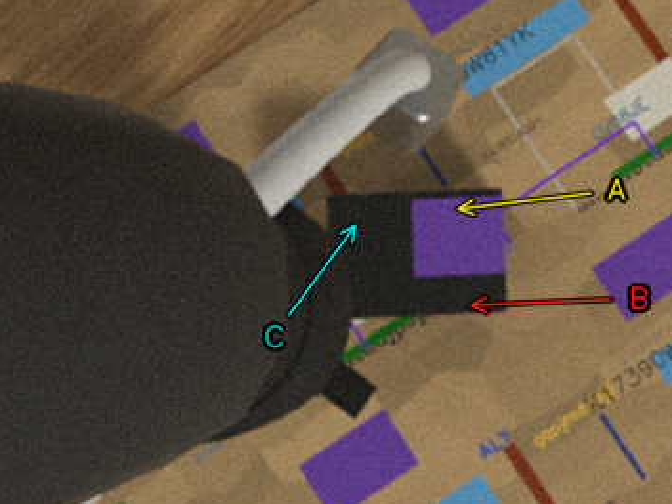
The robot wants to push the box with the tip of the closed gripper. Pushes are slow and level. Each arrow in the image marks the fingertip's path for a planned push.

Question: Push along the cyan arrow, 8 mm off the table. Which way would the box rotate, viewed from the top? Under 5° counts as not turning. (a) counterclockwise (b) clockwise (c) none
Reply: b
